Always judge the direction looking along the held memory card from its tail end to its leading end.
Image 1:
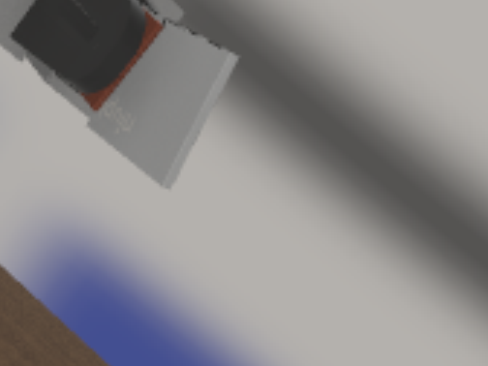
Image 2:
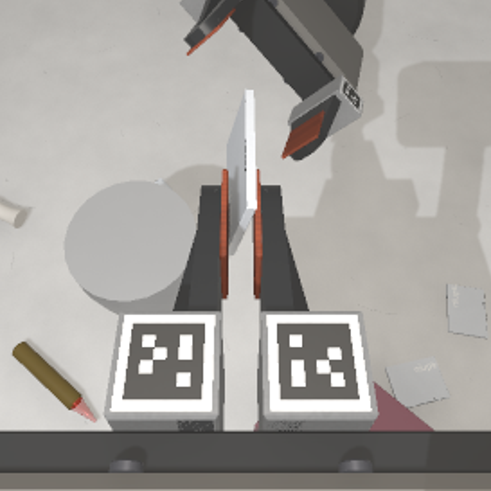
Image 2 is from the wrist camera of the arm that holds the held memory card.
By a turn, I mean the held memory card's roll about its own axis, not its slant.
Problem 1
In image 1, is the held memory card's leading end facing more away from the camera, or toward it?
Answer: Toward

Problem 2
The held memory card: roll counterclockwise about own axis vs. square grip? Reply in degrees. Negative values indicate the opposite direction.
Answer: -12
